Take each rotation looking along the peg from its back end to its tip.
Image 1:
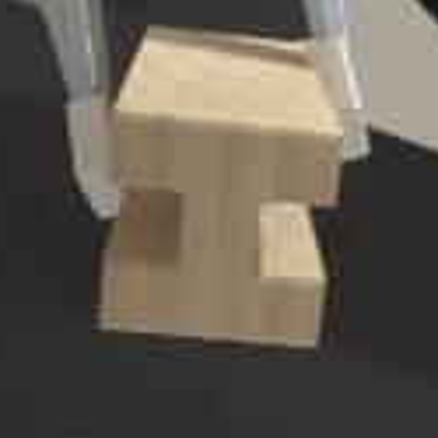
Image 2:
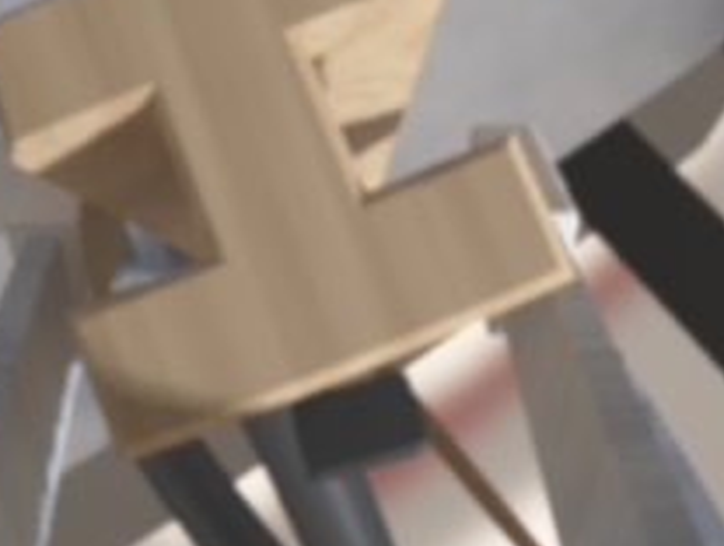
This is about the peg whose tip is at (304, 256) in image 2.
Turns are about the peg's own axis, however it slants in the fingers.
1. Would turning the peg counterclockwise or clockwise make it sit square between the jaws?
clockwise
